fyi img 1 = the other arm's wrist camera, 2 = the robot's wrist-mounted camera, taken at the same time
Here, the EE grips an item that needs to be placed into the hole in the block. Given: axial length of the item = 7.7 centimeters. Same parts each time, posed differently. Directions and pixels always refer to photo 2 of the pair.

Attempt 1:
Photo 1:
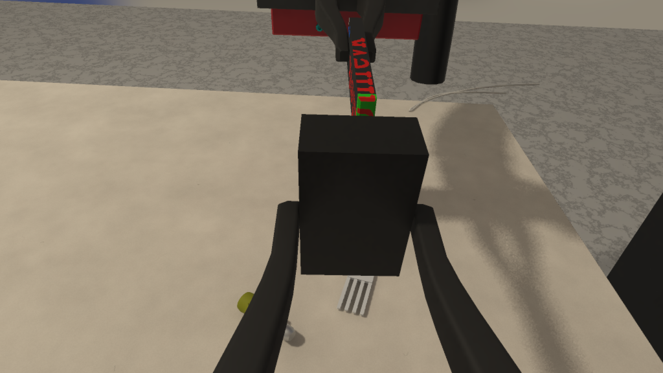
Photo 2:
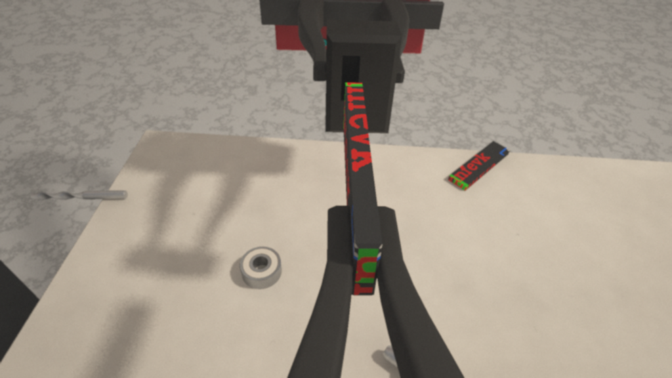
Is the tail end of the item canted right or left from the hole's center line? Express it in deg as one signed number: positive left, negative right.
0

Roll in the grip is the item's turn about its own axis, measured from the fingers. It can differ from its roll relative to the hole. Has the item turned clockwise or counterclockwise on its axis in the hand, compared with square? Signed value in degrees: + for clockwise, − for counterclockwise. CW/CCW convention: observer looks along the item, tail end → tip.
0

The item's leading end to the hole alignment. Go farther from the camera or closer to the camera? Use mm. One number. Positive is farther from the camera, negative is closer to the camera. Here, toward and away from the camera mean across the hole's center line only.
0.0

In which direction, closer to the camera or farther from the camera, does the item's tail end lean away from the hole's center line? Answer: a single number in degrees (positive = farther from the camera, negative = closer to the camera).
0

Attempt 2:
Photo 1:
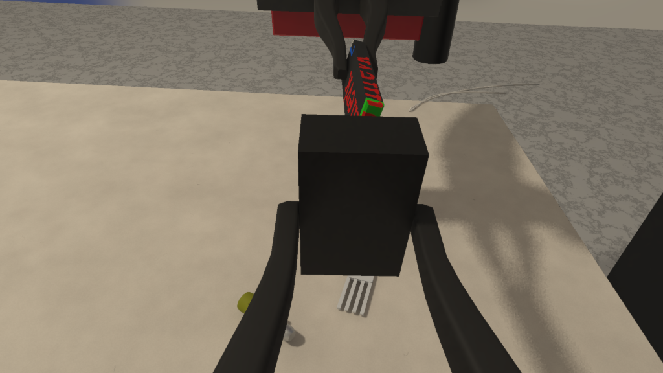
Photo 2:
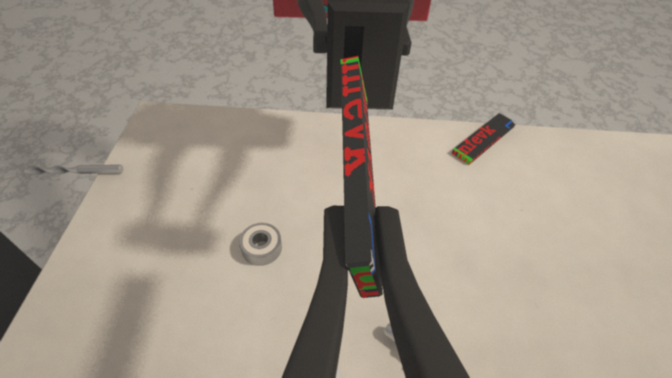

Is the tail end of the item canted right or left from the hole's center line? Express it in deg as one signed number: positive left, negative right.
1

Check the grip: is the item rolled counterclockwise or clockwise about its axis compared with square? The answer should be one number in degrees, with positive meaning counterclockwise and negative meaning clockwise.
14

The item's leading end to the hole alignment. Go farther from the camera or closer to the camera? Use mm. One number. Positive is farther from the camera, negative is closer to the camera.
-0.5

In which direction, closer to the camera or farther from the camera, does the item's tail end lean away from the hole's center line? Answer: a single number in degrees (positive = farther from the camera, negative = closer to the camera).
7

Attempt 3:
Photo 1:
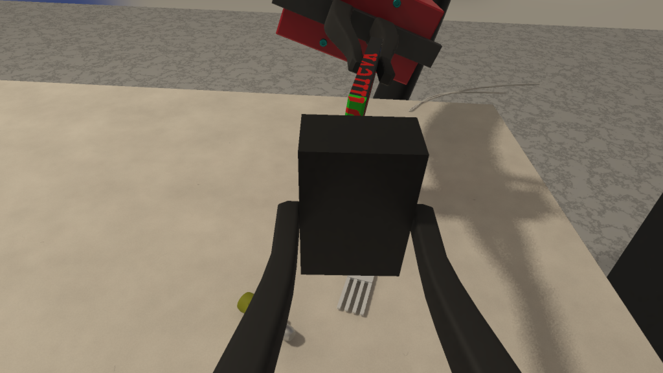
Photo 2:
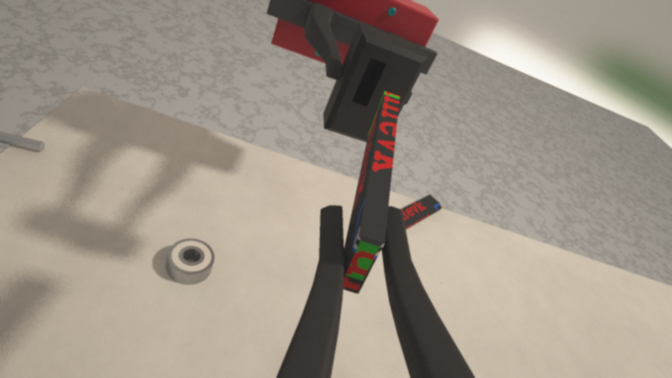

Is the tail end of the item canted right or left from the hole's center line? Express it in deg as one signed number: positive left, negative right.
12

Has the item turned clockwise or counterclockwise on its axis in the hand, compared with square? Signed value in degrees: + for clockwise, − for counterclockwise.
14

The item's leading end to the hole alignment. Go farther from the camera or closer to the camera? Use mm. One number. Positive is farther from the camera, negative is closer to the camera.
-4.1

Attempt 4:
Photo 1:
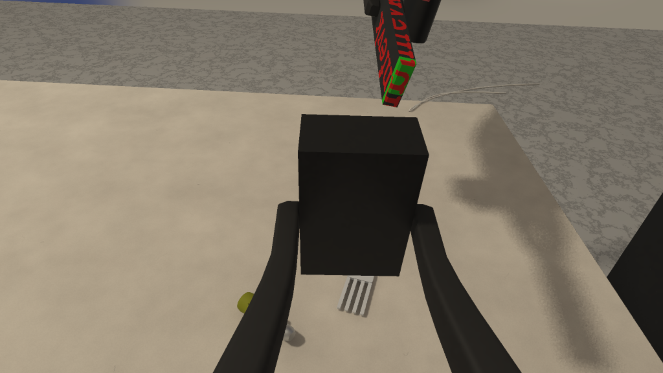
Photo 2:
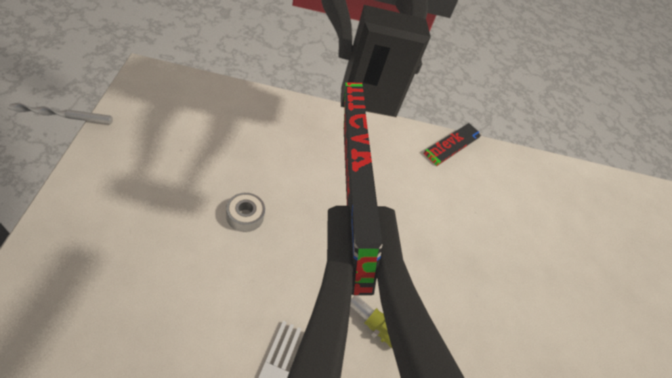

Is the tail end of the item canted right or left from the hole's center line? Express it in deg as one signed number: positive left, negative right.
-2

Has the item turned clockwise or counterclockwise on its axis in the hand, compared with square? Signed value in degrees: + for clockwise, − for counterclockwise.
0

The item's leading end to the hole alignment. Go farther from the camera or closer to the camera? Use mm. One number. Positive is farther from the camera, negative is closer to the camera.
8.9

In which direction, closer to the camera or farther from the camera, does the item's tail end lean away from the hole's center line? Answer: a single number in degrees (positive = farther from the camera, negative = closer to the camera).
-8

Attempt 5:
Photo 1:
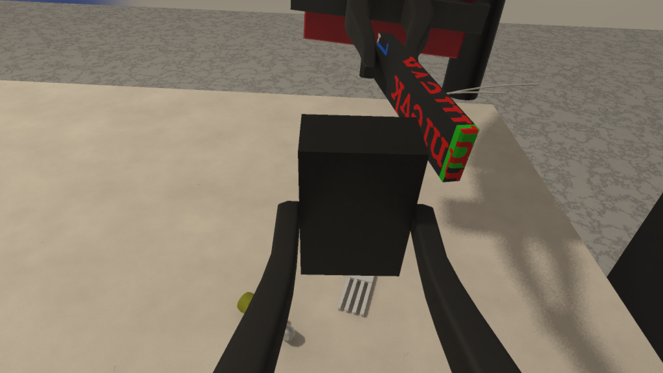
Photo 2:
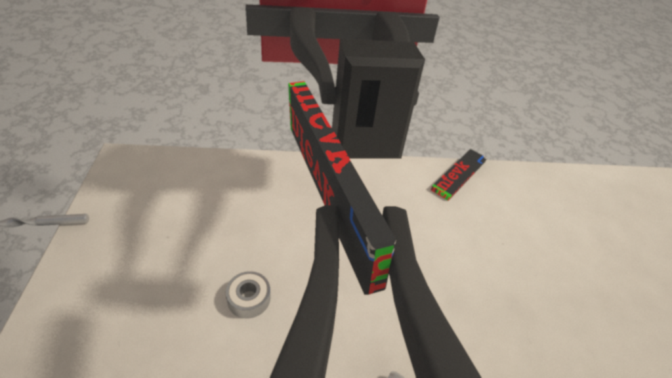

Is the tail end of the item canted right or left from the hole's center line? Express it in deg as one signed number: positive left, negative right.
-12

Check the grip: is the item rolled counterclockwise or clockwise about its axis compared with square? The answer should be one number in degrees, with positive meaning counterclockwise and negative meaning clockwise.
0

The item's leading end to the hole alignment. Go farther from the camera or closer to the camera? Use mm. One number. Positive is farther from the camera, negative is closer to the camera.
8.2

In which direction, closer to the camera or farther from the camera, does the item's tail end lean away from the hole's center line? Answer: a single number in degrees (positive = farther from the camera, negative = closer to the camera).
4

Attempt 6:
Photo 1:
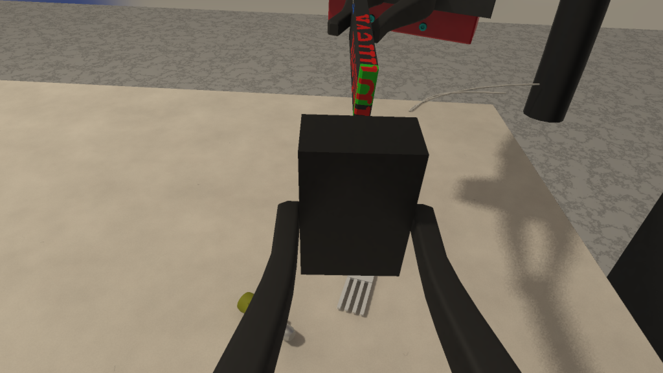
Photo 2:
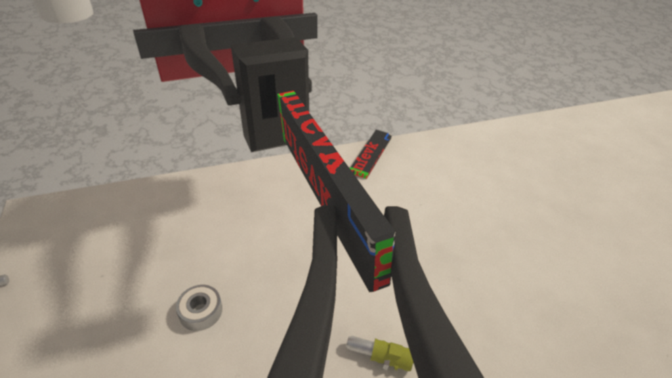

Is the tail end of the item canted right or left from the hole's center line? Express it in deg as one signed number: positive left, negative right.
1

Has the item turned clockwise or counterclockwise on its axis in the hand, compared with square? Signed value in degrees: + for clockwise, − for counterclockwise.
-4

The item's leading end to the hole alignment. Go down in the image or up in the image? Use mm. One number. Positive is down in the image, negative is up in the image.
6.5

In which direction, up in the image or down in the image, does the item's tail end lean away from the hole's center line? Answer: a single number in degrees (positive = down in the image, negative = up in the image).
-1
